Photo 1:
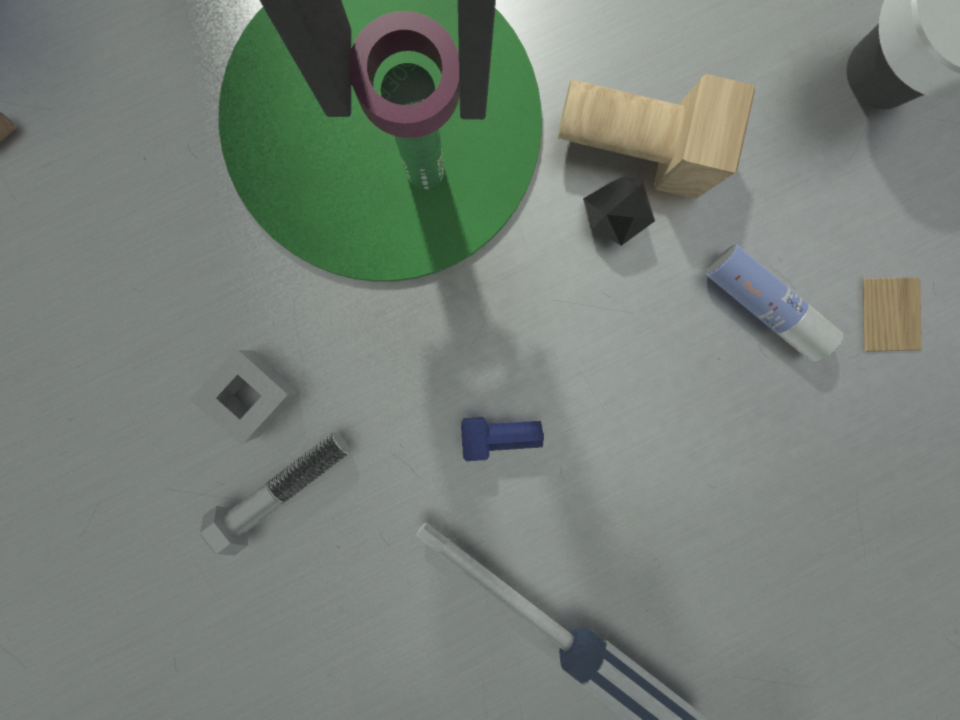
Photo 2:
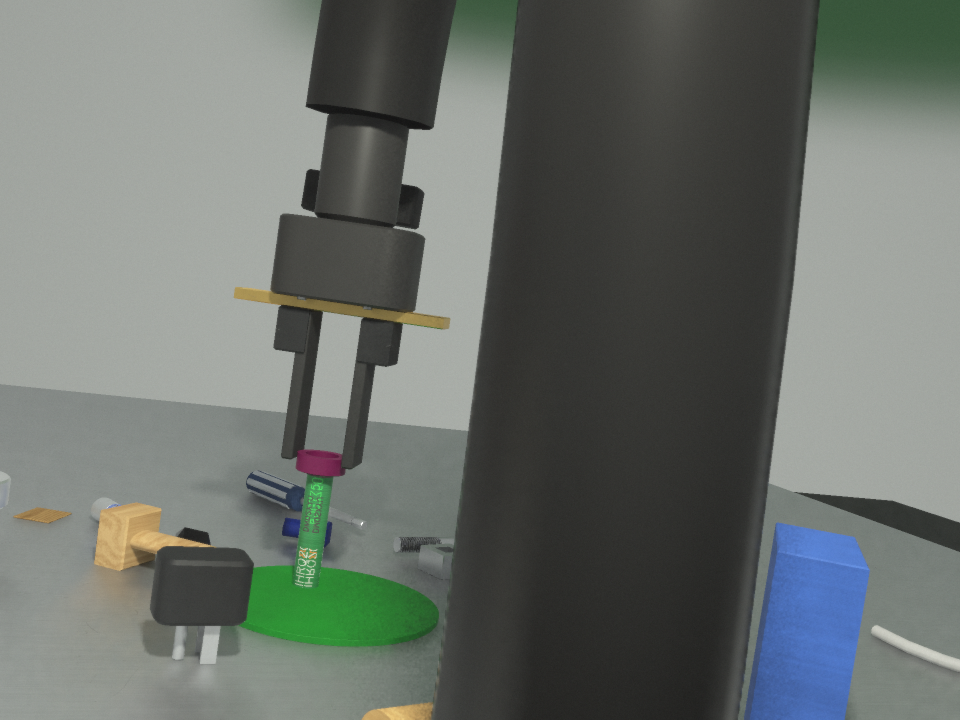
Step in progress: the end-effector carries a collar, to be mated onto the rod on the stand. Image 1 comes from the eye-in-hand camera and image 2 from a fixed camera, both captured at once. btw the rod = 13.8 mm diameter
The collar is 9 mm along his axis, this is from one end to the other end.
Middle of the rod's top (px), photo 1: (408, 90)
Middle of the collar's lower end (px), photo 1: (408, 86)
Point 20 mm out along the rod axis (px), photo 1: (398, 44)
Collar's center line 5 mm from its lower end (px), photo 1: (406, 75)
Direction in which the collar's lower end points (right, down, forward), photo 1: [-0.03, -0.01, 1.00]
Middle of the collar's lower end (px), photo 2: (320, 471)
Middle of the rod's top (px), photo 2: (320, 475)
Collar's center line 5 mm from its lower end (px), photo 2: (321, 461)
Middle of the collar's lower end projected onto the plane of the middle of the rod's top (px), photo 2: (319, 474)
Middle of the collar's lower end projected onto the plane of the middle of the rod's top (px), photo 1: (409, 90)
